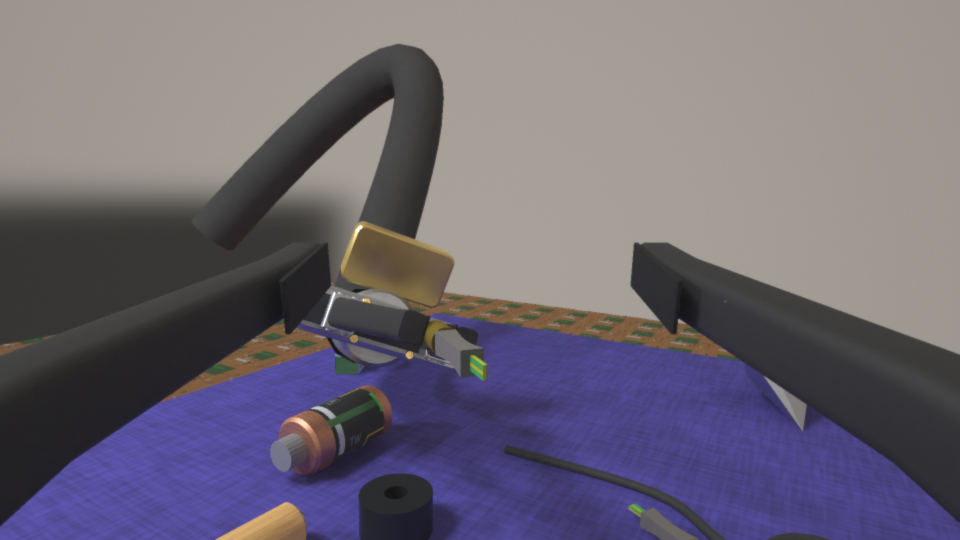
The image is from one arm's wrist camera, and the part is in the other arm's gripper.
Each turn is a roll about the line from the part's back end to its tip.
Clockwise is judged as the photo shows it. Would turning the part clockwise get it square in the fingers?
yes
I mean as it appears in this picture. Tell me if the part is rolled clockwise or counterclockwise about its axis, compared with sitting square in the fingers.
counterclockwise
